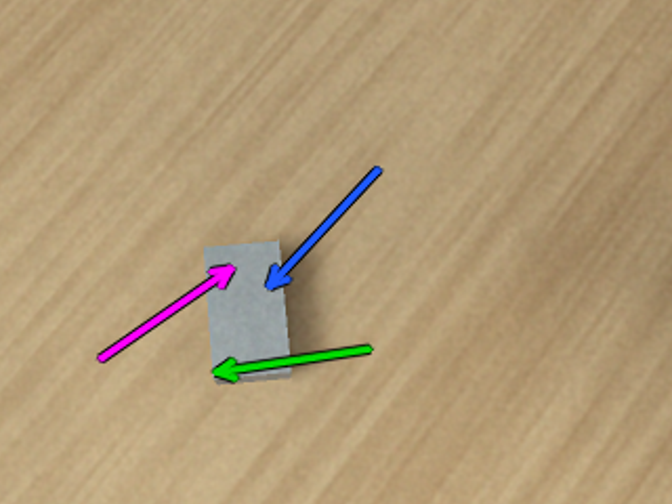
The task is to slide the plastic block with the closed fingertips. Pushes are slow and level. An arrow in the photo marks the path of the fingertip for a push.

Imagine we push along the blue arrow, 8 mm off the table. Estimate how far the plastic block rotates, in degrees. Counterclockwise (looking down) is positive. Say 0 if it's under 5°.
24
